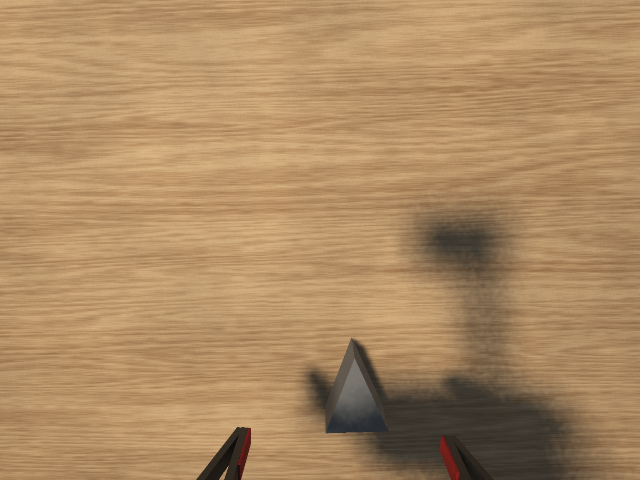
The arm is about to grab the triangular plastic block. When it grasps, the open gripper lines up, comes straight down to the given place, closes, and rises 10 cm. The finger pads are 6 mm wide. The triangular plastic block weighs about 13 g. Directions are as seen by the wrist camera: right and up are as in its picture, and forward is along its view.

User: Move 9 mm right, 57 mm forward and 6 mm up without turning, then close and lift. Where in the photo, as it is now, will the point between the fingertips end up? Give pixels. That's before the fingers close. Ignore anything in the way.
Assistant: [357, 369]

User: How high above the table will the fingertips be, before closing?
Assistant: 16 mm

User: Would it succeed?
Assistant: Yes.

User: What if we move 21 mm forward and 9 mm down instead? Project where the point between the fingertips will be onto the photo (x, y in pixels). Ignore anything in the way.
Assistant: [342, 435]

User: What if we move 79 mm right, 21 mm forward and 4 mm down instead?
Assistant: [537, 424]

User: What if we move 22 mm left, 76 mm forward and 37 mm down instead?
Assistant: [295, 438]

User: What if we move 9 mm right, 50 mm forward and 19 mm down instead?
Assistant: [357, 426]

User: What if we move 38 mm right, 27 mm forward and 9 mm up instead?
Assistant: [430, 386]

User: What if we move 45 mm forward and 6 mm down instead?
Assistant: [339, 402]

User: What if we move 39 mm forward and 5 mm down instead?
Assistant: [339, 406]

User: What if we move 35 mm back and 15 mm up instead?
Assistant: [353, 447]
